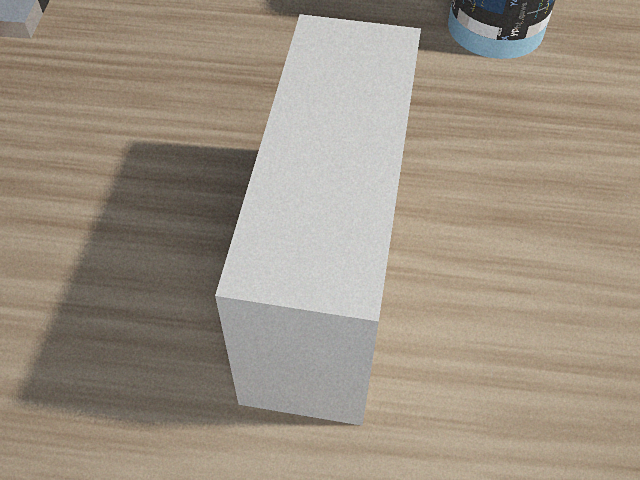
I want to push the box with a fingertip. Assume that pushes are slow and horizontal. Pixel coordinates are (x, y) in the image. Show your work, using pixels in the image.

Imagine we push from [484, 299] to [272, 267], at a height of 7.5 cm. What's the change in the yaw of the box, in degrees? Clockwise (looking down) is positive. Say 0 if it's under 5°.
Center of mass: [330, 215]
Looking along the push, its line passes 4.9 cm left of the center of mass.
Pushing on the left turns it clockwise.
Answer: 31
